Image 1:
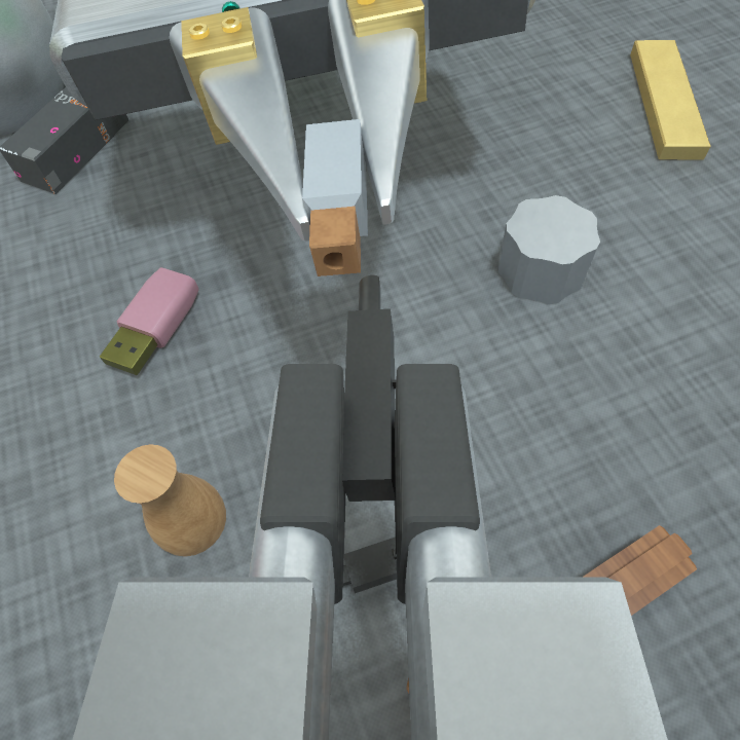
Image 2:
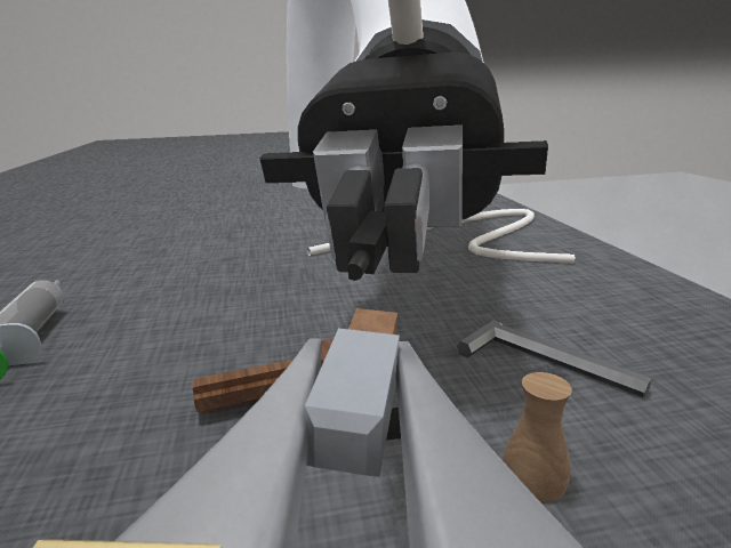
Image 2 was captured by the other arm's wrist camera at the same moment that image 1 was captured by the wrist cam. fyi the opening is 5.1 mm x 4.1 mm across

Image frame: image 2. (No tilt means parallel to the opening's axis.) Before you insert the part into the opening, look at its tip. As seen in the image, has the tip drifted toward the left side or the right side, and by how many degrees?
The left side, 2 degrees

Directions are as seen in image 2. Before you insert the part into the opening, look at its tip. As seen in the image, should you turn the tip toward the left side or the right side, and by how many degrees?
The right side, 2 degrees

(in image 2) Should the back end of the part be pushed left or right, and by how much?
Left, 2°

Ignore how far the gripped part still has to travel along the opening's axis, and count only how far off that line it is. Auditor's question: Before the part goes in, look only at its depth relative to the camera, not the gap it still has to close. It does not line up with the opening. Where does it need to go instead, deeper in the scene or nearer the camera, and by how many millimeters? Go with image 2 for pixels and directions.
Deeper in the scene, 4.7 mm

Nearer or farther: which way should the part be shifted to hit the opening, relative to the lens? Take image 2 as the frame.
Farther

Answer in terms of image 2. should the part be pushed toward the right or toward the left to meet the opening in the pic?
toward the right

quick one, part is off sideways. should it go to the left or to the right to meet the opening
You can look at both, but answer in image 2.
to the right

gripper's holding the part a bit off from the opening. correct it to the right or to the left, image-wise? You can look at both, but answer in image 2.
to the right
